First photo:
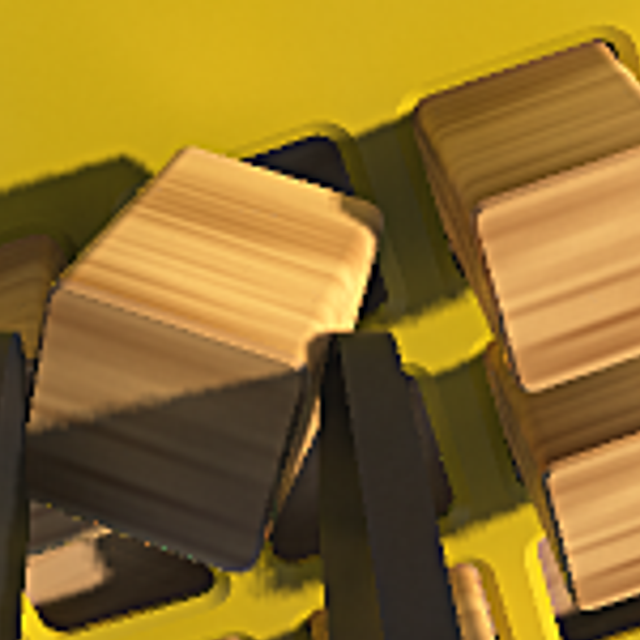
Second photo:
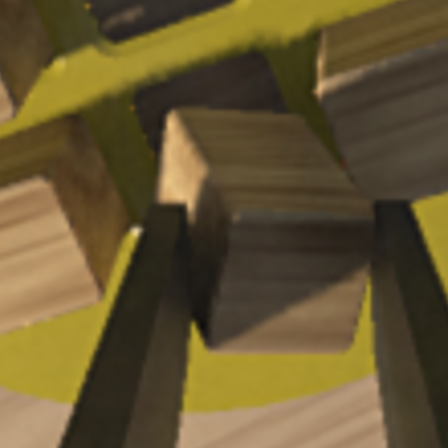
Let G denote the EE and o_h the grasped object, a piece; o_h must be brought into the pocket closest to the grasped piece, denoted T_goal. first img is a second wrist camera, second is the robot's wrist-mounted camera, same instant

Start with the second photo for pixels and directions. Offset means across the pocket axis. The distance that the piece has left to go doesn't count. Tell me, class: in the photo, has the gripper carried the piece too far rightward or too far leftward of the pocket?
It has carried it too far rightward.
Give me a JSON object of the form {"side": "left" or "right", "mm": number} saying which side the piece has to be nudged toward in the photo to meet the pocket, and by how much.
{"side": "left", "mm": 2.0}
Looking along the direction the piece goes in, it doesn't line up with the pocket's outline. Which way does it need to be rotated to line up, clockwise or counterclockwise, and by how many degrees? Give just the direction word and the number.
counterclockwise 32
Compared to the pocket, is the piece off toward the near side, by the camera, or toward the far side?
Toward the far side, 2.6 mm.
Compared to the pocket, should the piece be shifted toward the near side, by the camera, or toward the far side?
Toward the near side, 2.6 mm.
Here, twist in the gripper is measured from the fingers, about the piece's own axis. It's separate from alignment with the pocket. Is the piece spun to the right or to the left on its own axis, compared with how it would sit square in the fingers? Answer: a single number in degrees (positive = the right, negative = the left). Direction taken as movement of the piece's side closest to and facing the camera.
12
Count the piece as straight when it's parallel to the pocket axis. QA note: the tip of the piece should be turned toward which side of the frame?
Right
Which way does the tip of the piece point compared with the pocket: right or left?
Left
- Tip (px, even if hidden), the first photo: (257, 270)
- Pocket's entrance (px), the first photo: (262, 261)
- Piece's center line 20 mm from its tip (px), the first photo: (200, 360)
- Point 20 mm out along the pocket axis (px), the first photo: (285, 363)
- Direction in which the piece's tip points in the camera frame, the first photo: [0.30, -0.42, 0.86]
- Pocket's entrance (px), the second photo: (220, 137)
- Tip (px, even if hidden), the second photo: (226, 174)
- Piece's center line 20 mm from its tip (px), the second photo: (264, 237)
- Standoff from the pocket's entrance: 7.3 mm
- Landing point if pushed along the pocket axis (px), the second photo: (229, 155)
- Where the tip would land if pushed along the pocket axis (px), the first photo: (250, 236)
